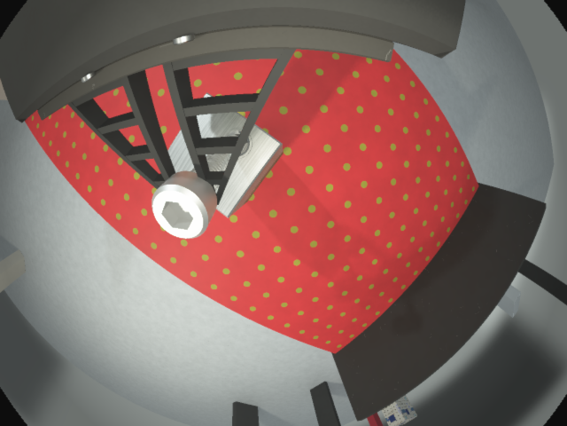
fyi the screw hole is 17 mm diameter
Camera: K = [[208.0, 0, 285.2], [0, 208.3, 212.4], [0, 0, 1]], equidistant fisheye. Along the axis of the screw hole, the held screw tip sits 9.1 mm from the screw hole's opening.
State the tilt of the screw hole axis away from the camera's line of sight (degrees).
15 deg

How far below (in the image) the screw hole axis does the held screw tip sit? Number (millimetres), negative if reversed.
2

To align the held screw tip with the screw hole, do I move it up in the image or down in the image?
Up

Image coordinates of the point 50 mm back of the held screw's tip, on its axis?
(211,170)

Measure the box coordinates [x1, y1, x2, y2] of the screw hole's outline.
[226, 133, 247, 154]

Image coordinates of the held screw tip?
(234,144)

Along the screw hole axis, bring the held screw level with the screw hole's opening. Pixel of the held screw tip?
(236,145)

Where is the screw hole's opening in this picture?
(236,143)

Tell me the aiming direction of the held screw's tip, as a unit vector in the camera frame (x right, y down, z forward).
[0.02, -0.56, 0.83]

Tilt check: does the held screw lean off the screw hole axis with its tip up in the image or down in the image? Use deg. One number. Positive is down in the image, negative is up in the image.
-23

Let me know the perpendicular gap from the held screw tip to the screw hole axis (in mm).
2 mm
